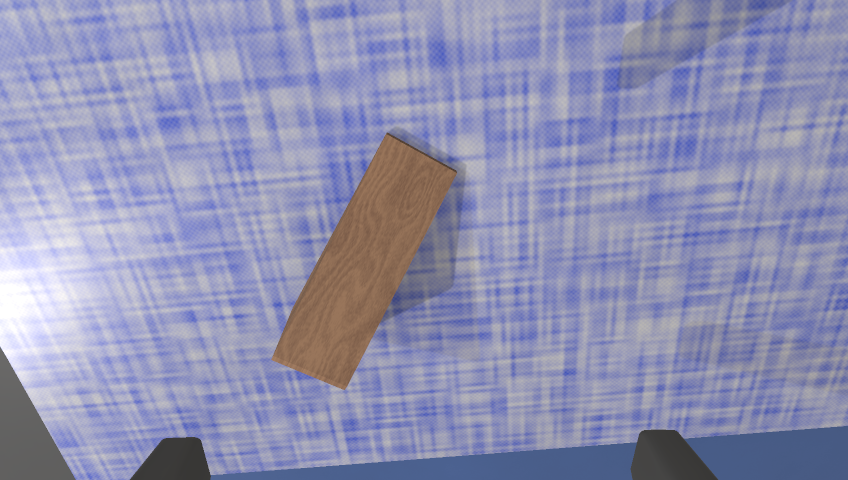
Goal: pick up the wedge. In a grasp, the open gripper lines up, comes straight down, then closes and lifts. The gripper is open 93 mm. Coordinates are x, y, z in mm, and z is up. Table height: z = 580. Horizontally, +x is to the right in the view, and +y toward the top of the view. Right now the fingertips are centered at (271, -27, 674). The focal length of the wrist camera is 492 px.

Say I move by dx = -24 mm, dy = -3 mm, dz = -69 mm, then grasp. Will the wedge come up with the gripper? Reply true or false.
false
